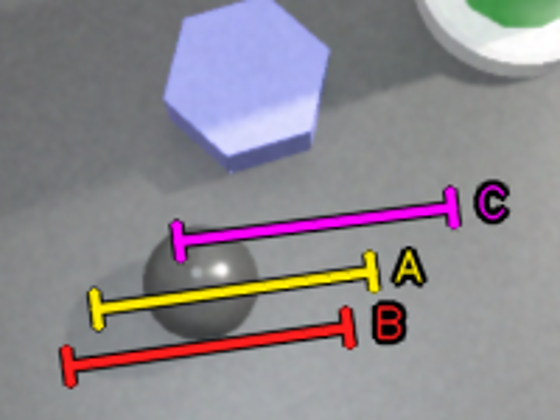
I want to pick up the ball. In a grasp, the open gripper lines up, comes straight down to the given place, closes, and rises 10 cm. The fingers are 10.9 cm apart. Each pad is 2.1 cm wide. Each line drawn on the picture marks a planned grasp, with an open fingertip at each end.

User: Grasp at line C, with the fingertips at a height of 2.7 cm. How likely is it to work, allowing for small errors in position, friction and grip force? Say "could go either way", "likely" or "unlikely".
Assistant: unlikely
